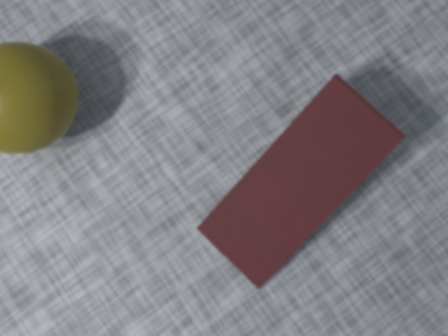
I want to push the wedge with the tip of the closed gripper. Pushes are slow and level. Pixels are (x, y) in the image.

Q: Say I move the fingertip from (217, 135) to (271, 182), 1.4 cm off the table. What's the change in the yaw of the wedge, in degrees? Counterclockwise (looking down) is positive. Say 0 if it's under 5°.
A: 19
